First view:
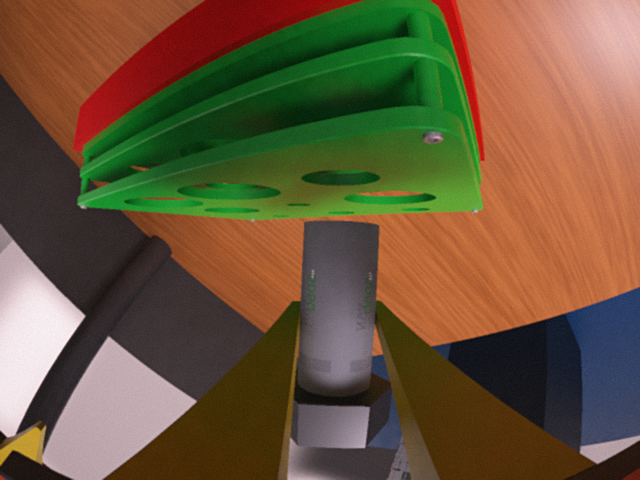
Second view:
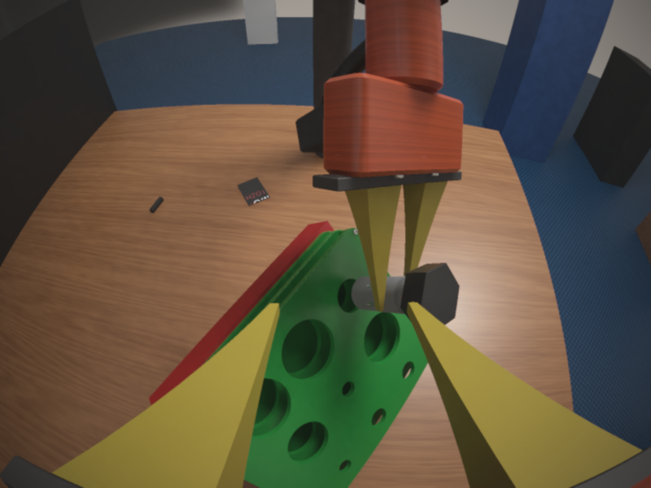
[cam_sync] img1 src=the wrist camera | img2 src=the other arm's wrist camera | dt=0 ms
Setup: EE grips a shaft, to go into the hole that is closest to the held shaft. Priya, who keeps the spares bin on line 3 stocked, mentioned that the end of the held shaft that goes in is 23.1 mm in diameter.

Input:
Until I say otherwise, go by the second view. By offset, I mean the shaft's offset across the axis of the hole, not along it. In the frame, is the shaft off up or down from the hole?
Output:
up
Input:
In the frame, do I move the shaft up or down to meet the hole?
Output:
down
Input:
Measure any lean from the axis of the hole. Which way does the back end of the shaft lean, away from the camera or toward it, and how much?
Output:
Toward the camera, 3 degrees.
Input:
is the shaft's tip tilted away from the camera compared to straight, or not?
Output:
yes
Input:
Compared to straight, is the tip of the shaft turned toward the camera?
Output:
No
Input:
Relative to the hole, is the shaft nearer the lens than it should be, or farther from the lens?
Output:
Nearer
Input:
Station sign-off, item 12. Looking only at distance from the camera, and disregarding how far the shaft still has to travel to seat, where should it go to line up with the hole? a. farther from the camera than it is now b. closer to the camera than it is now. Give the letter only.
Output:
a
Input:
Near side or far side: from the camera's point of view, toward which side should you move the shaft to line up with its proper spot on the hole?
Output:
Far side
